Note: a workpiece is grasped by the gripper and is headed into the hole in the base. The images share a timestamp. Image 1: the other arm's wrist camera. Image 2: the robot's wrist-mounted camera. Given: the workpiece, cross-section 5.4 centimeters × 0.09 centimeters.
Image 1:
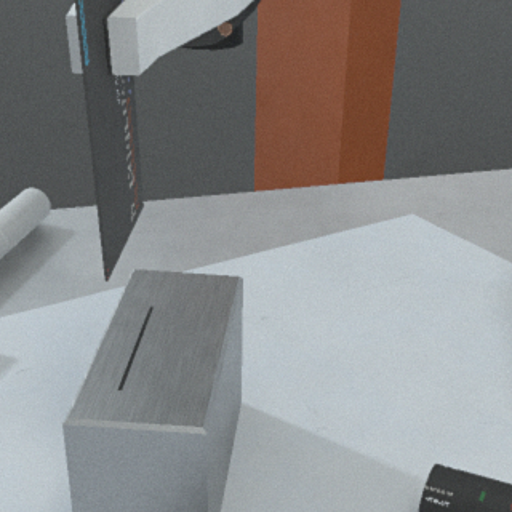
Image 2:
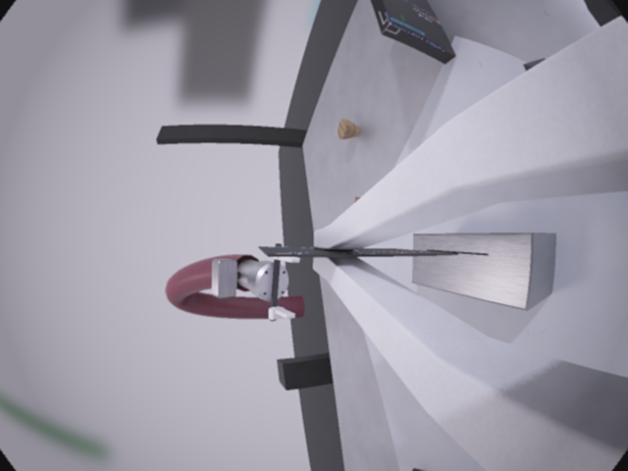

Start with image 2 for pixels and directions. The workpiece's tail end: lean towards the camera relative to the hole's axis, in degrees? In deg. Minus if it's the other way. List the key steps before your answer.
If it were straight, the workpiece would be seen about 47° from end-on
It's seen about 47° from end-on
Its tail end leans 47 - 47 = 0°
So: 0
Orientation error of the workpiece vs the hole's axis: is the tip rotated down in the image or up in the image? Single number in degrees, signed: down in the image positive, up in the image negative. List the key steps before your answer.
Tip at (421, 251)
50 mm back along its center line: (340, 251)
If it were straight, that would be at (341, 254)
The difference has a component of 3.1 px up in the image
At about 2.17 px/mm, that's 3.1 / 2.17 = 1.4 mm
Its tail end leans asin(1.4 / 50) = 2° that way, so its tip points down in the image
So: +2
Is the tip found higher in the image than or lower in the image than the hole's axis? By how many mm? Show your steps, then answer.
Tip at (421, 251), hole at (454, 252)
Gap along the axis ≈ 32.8 mm
Pushed straight in, it lands at (457, 249)
Its miss has a component of 2.7 px up in the image
Scale that way ≈ 1.55 px/mm
Offset = 2.7 / 1.55 = 1.7 mm
So: Higher, 1.7 mm
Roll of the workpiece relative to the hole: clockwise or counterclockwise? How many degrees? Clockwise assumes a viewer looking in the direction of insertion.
0 degrees
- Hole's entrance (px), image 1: (136, 345)
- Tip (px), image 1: (125, 241)
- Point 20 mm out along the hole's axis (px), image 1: (133, 285)
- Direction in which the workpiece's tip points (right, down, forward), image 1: [-0.02, 0.80, 0.60]
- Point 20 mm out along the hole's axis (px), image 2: (434, 253)
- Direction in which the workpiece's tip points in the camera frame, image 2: [0.96, 0.03, 0.28]
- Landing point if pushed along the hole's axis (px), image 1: (131, 341)
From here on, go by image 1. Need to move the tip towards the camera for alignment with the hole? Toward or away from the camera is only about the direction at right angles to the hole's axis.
Yes
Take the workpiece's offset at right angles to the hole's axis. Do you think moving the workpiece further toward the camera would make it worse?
No
